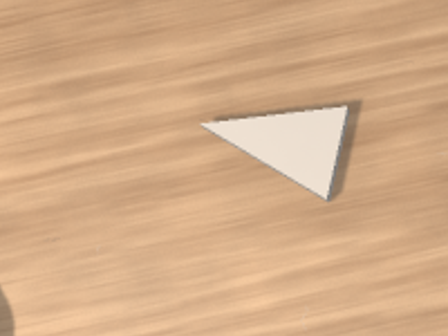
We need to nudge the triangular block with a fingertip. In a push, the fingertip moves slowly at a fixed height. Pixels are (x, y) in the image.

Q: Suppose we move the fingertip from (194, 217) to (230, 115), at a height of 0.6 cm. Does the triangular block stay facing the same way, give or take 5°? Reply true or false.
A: false
